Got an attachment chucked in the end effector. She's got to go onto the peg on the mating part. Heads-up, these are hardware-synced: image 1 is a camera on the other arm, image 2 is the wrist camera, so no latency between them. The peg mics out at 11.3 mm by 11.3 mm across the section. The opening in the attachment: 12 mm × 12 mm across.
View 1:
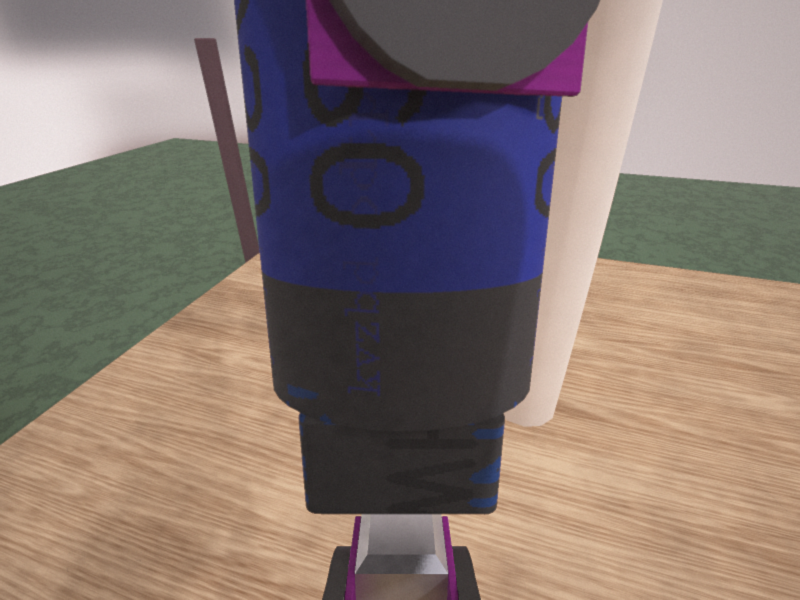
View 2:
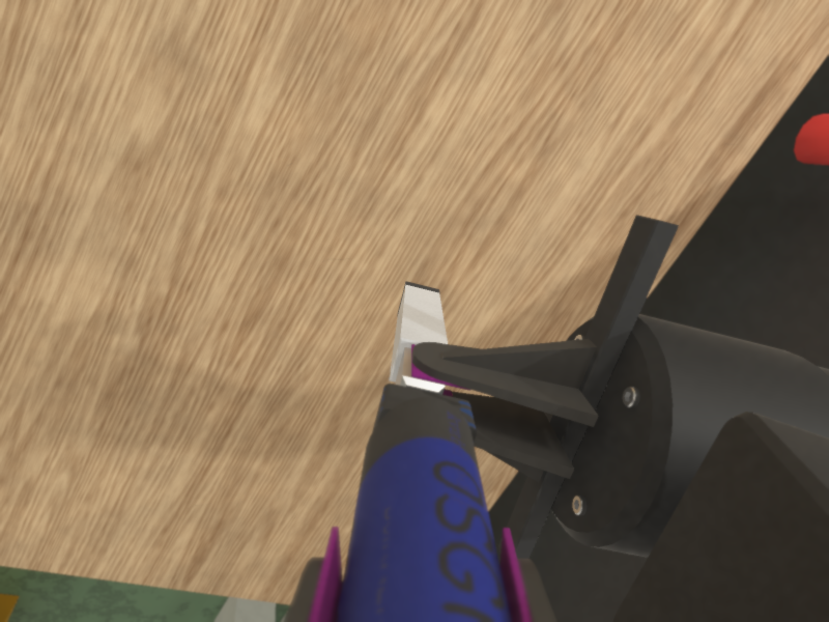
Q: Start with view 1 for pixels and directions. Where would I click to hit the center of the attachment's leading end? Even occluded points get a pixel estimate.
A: (401, 452)
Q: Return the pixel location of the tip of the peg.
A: (401, 526)
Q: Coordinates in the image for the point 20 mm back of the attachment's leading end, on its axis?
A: (402, 300)
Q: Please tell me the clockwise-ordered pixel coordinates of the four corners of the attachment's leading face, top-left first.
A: (333, 408), (469, 408), (499, 517), (302, 516)
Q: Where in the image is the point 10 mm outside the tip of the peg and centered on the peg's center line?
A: (401, 463)
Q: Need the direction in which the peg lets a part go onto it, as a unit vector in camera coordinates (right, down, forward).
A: [0.00, 0.95, 0.30]
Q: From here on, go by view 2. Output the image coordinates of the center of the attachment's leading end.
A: (417, 428)
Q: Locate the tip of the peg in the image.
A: (418, 402)
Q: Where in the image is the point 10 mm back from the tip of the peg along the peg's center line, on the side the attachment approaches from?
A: (418, 424)
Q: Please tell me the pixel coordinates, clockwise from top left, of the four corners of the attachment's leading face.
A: (385, 381), (471, 400), (447, 471), (366, 454)
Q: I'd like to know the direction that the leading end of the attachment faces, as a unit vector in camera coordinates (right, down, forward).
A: [0.00, -0.32, 0.95]
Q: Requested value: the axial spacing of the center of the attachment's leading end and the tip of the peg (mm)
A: 11.5 mm
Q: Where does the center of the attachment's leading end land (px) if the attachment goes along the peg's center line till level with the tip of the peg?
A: (417, 402)
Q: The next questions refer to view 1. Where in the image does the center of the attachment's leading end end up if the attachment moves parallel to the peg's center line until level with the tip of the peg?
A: (401, 525)
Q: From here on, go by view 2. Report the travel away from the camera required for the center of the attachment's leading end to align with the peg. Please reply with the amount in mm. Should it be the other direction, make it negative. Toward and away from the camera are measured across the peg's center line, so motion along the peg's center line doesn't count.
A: 0.0
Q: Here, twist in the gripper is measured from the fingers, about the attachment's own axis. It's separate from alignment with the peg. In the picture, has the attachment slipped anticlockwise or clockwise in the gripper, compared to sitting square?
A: clockwise
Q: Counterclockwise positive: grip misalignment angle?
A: -14.5°
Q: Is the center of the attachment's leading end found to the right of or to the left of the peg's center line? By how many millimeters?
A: Left, 0.2 mm
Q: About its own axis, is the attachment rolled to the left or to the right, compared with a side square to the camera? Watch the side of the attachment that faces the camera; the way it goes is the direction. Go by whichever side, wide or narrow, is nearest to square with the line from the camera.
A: Right
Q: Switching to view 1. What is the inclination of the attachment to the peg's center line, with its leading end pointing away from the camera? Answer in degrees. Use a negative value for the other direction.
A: 0.4
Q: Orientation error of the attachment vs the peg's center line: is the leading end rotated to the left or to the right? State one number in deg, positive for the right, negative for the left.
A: -0.2
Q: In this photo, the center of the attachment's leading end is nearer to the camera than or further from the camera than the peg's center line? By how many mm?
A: Further, 0.2 mm
